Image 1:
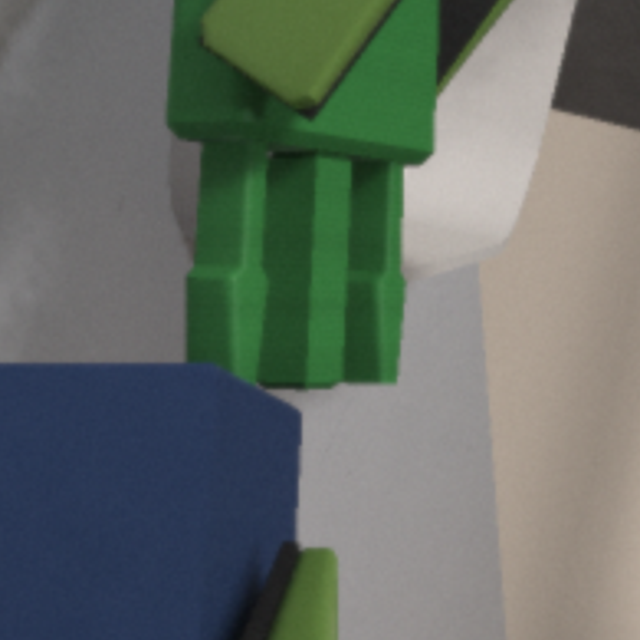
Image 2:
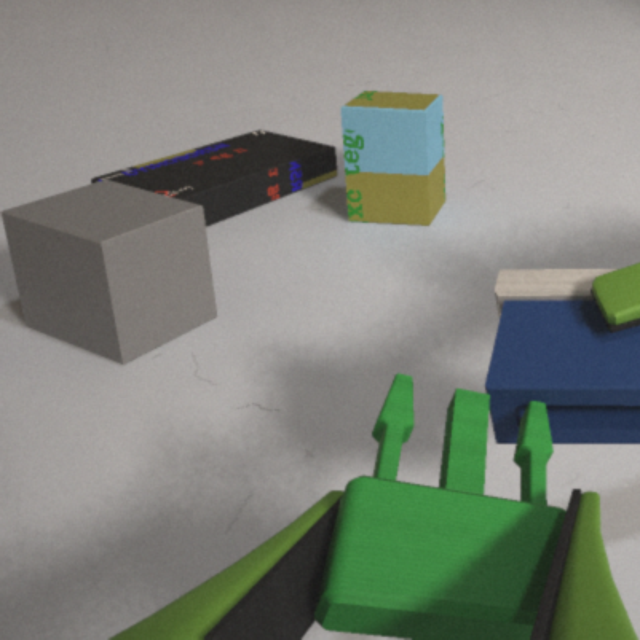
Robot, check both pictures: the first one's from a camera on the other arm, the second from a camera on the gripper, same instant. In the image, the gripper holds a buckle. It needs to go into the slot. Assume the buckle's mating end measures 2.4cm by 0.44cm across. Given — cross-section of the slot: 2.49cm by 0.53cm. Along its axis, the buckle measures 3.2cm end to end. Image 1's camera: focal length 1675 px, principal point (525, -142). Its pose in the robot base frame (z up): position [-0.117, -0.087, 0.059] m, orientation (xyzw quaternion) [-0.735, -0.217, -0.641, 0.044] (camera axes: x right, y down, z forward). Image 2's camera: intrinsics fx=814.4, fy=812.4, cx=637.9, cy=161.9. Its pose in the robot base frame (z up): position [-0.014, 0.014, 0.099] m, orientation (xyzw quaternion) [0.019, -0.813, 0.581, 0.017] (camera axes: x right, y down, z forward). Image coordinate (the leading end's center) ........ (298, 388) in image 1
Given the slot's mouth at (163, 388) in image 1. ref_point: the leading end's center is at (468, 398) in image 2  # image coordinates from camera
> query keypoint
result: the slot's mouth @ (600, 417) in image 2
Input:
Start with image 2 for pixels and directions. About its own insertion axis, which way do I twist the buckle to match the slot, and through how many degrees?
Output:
Counterclockwise, through 25 degrees.

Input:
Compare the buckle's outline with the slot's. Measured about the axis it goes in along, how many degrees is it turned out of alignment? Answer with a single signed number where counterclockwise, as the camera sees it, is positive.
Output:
-25 degrees
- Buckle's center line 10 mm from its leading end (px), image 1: (305, 246)
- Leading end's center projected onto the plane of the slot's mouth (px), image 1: (297, 410)

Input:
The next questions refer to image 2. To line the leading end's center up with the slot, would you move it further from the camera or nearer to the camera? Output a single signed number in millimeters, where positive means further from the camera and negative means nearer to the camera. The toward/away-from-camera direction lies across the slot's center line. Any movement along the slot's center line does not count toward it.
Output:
+2.1

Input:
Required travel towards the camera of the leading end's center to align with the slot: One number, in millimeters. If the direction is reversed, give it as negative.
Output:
-2.1

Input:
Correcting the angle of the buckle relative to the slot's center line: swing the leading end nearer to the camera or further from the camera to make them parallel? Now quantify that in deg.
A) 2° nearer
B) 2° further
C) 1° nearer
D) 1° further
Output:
A

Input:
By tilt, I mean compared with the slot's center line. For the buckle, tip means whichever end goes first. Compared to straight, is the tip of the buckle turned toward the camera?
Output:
No
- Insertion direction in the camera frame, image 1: [0.00, 0.93, -0.38]
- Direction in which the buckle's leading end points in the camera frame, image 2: [-0.11, -0.54, 0.83]
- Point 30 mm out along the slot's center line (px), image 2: (585, 630)
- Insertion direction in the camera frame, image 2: [0.02, -0.56, 0.83]

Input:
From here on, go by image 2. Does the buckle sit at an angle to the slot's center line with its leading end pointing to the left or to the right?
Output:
Left

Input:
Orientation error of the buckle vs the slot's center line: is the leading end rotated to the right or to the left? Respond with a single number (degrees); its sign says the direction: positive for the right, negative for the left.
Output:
-7

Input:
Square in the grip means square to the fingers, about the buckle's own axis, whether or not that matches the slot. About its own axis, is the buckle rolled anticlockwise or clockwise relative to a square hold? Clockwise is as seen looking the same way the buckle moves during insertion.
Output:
Clockwise
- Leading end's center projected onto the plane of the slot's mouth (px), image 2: (470, 390)
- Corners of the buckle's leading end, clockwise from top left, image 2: (396, 372), (546, 403), (536, 423), (387, 394)

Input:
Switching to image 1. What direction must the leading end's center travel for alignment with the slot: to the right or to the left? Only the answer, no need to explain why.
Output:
Left

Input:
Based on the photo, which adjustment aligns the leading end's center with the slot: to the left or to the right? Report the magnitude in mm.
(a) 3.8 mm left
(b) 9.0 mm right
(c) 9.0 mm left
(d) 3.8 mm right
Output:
c
